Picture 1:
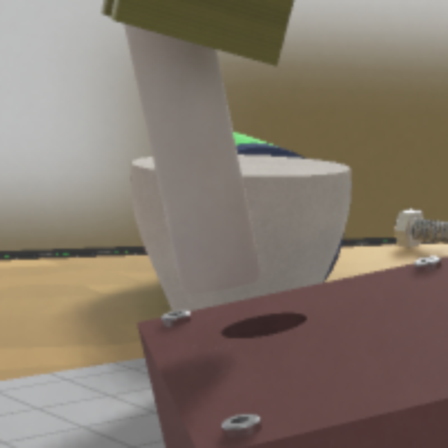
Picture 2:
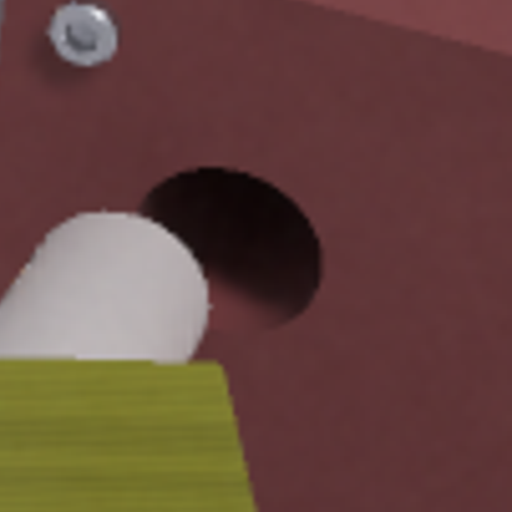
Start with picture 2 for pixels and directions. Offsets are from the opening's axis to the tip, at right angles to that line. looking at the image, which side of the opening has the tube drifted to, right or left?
left
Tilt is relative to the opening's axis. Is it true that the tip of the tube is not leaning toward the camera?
Yes
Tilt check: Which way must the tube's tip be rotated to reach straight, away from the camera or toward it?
The tip must be rotated 6° toward the camera.
